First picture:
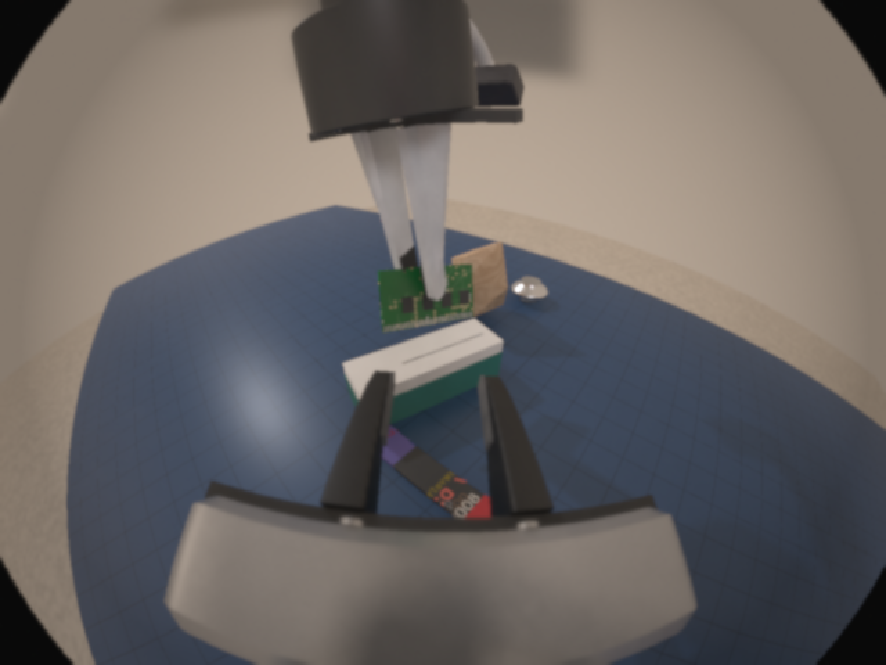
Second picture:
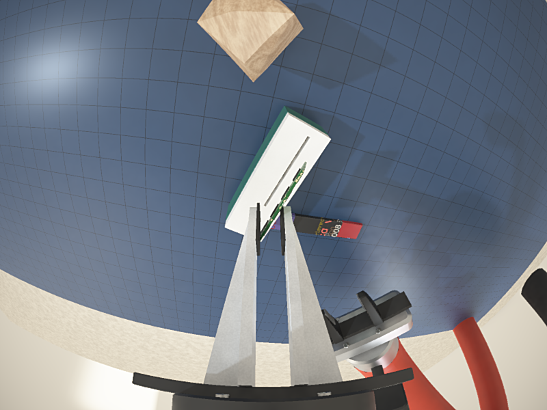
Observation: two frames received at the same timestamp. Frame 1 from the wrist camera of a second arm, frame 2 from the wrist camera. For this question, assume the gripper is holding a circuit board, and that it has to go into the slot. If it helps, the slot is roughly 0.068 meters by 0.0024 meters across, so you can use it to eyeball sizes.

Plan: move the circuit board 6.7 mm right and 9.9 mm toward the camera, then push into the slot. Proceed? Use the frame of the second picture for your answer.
No. Tilt the circuit board's rear end 9.4° right and 17.9° away from the camera, pivoting on its leading end. Then make that move, and push it straight in.
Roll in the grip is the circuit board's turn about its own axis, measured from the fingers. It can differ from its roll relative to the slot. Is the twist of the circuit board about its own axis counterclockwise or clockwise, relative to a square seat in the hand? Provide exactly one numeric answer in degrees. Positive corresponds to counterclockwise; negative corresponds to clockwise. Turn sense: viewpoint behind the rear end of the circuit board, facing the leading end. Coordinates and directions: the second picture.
-30.4
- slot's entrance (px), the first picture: (445, 347)
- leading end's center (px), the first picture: (431, 324)
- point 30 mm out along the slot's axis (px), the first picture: (446, 311)
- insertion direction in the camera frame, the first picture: [-0.01, 0.82, 0.57]
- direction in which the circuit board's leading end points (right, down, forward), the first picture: [0.04, 0.97, 0.25]
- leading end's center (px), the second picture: (281, 202)
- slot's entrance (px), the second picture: (285, 173)
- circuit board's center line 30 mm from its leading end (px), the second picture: (274, 216)
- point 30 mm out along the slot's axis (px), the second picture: (289, 192)
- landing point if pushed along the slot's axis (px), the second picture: (278, 185)
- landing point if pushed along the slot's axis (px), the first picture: (431, 353)
